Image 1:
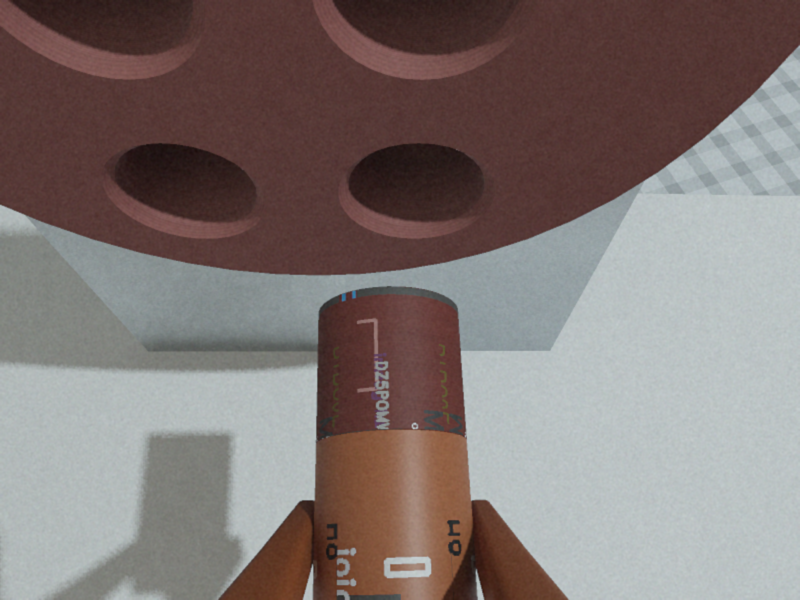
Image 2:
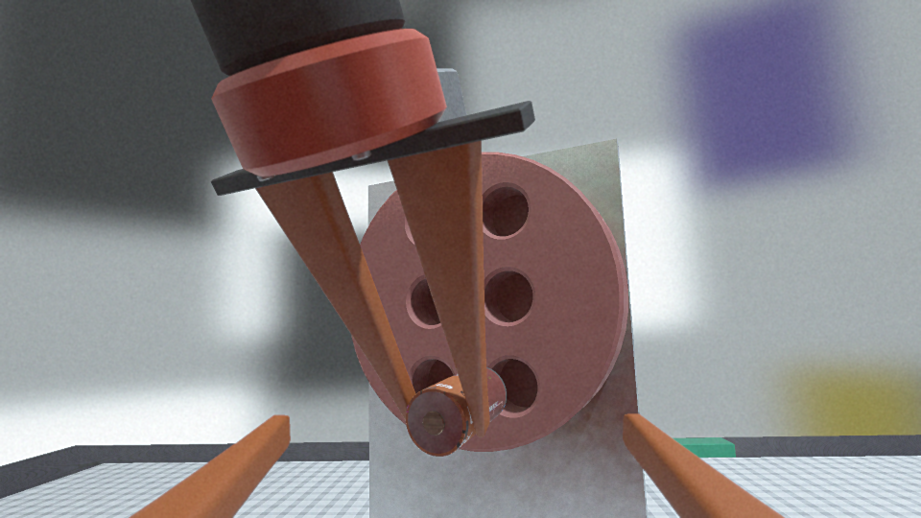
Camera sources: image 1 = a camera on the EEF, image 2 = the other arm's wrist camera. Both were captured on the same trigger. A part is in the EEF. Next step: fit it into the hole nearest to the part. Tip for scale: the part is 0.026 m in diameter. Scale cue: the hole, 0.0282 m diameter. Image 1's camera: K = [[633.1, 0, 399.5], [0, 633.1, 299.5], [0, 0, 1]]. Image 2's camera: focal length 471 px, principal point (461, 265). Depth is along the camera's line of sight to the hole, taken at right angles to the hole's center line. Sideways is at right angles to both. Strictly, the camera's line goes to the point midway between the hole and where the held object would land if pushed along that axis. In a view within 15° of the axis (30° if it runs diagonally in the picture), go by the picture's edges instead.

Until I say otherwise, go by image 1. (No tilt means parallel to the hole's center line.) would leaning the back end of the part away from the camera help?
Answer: no
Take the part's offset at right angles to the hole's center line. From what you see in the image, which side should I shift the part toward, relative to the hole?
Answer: The right
